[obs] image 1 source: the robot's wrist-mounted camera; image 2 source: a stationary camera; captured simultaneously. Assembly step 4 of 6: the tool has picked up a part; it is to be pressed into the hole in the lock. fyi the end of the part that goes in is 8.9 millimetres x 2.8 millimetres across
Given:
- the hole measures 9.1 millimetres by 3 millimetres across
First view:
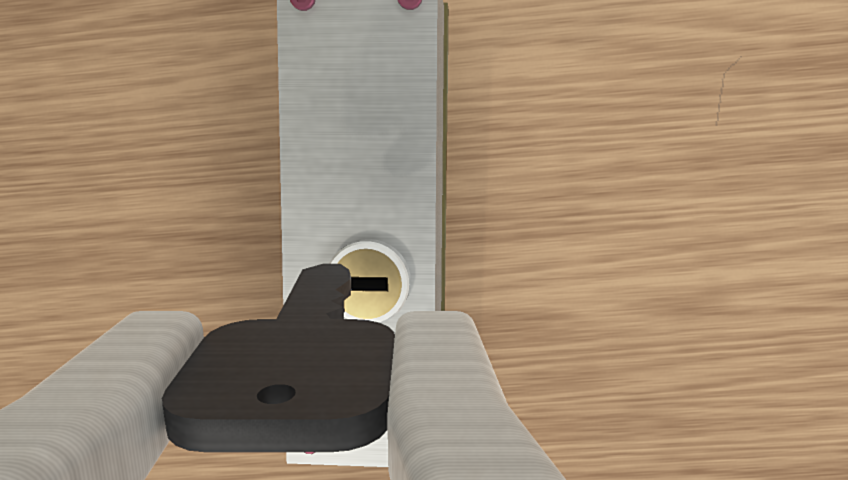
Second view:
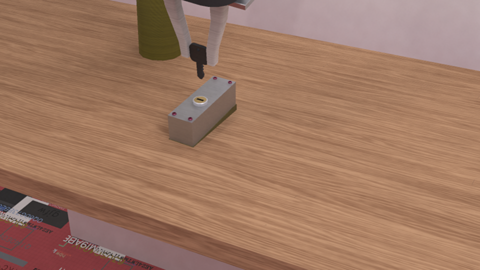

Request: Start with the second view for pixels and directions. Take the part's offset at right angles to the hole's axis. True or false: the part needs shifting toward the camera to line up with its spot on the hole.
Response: True
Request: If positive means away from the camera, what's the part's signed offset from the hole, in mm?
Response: +7.0 mm
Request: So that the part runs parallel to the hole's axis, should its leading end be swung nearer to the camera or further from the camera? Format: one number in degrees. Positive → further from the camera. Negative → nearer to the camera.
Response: -10
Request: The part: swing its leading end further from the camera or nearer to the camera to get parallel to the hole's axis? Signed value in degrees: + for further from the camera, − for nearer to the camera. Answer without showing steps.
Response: -10
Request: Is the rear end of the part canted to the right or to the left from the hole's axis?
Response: Left
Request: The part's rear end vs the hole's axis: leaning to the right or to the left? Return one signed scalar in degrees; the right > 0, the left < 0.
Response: -2
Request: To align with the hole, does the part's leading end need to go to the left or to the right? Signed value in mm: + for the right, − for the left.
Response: -2.2
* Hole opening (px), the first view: (366, 284)
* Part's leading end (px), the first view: (332, 270)
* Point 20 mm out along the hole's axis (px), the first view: (348, 305)
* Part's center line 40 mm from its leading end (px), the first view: (283, 394)
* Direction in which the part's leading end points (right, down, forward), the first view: [0.00, -0.29, 0.96]
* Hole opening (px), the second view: (200, 99)
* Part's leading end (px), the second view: (201, 78)
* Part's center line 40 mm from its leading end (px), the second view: (199, 50)
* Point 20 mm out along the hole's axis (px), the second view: (199, 85)
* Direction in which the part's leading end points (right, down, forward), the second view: [0.01, 0.69, 0.73]
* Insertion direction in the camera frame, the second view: [-0.01, 0.81, 0.59]
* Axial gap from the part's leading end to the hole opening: 24.9 mm
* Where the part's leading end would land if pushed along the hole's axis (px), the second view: (201, 96)
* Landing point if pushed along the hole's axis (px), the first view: (357, 250)
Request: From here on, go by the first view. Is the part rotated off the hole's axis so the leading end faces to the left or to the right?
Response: Left
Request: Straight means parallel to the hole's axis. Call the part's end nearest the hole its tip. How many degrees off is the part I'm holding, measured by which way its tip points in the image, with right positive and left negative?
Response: -4°
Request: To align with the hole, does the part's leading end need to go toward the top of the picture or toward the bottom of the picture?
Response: Down
